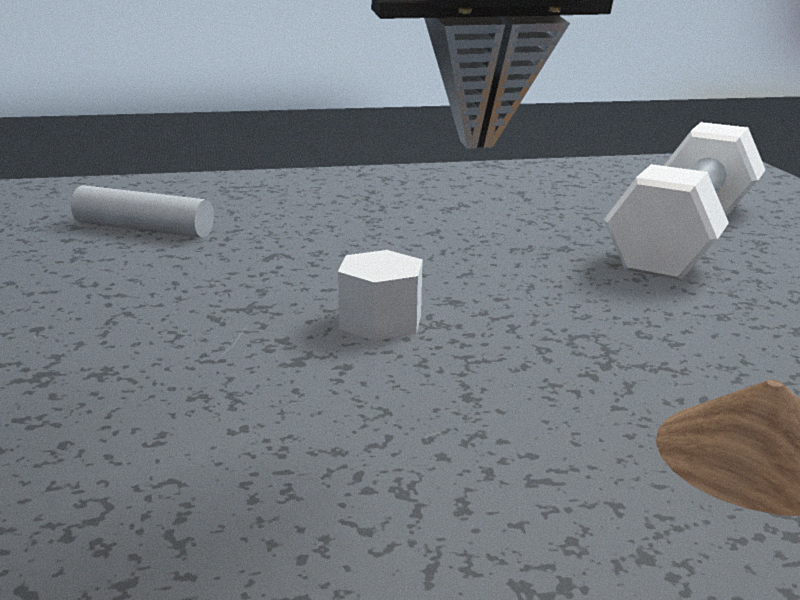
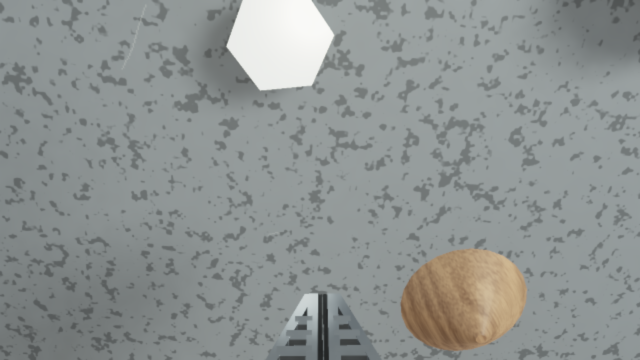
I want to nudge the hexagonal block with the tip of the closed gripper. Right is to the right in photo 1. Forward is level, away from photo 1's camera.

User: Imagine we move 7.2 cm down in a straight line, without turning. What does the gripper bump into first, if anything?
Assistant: Nothing
